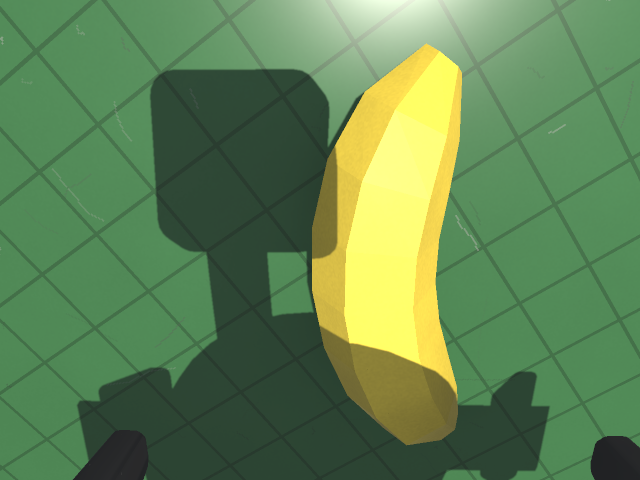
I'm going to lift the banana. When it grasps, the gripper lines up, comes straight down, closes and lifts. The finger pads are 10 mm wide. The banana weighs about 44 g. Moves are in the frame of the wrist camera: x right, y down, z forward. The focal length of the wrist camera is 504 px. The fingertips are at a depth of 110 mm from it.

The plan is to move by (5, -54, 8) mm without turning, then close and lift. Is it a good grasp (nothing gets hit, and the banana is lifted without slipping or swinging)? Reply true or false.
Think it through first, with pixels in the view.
Open fingertips: (180, 204) and (594, 207)
Their height above the table: 10 mm
Way in: clear.
The fingers overlap it by 16 mm from their tips.
Width at the pads: 30 mm
Once gripped, the pads press on it about 5° from head-on.
Weight: about 44 g
Center of mass: (390, 283), 19 mm horizontally from the middle of where it's gripped
The pads can hold that.
Answer: true
